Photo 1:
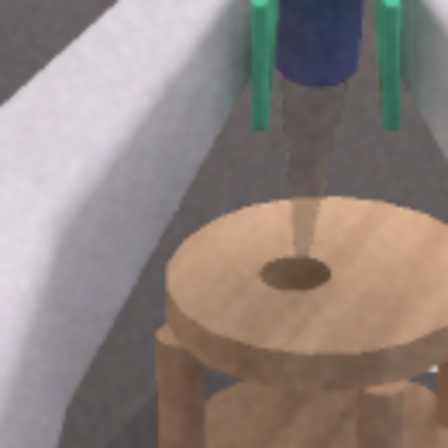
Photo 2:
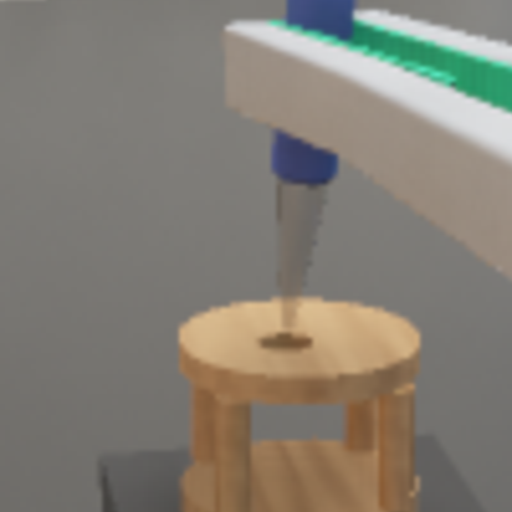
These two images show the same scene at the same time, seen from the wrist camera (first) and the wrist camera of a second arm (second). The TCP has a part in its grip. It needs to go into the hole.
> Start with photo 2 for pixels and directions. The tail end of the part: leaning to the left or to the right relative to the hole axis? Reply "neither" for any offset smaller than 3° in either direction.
right

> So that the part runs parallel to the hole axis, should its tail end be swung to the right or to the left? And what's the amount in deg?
6° left

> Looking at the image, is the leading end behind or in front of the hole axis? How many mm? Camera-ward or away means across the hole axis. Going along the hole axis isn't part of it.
1 mm behind

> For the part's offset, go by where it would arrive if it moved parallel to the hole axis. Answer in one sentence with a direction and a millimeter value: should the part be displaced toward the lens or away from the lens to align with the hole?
It should be displaced 1 mm toward the lens.

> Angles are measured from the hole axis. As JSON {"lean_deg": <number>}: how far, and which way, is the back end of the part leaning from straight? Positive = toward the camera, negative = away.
{"lean_deg": 2}

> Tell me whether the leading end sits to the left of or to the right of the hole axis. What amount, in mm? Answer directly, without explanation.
0 mm
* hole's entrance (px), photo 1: (295, 273)
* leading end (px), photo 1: (301, 256)
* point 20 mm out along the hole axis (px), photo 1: (294, 100)
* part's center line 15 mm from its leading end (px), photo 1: (310, 132)
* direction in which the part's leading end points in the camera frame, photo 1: [-0.07, 0.95, 0.30]
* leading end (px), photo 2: (287, 329)
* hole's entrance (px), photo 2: (285, 342)
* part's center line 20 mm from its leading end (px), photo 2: (301, 192)
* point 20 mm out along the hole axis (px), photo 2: (284, 204)
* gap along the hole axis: 2 mm
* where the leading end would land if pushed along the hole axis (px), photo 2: (287, 340)
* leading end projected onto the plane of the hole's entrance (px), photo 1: (301, 270)
